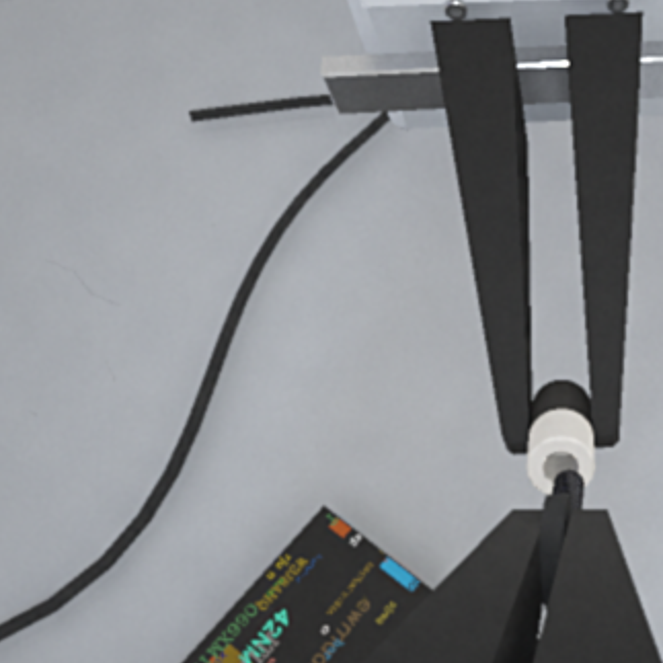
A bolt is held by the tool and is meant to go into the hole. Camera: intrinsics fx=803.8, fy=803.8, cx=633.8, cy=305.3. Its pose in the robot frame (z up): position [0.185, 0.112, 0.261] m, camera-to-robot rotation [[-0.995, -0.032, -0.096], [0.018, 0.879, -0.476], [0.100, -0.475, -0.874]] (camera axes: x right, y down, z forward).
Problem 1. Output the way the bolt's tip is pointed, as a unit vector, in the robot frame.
[-0.08, -0.72, -0.69]

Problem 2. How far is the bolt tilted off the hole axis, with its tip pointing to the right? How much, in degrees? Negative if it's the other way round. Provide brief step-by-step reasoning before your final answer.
Tip at x=569, y=482
20 mm back along its center line: x=557, y=560
If it were straight, that would be at x=569, y=561
The difference has a component of 12.2 px to the left
At about 7.61 px/mm, that's 12.2 / 7.61 = 1.6 mm
Its tail end leans asin(1.6 / 20) = 5° that way, so its tip points to the right
So: 5

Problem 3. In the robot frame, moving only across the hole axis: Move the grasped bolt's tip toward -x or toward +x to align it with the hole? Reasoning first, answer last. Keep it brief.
Move to the right ≈ -1.3 mm, along [-1.00, -0.02, 0.02]
Move away from the viewer ≈ 0.1 mm, along [-0.03, 0.69, -0.73]
x: -1.3 × -1.0 + 0.1 × -0.03 = 1.3 mm
So: +x

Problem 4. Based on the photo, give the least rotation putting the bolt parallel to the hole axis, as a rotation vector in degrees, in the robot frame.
[-1, -3, 3]

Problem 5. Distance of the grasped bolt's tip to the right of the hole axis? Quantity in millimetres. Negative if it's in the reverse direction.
1.3
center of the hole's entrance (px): x=561, y=468
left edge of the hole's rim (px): x=543, y=468
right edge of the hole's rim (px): x=579, y=467
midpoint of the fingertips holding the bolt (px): x=561, y=531
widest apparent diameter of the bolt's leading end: 31 px
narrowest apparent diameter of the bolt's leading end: 27 px
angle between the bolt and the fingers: 5°
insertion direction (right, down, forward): [-0.08, -0.31, 0.95]
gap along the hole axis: 4.8 mm
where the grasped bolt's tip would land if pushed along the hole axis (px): x=569, y=467
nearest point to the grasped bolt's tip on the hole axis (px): x=560, y=483
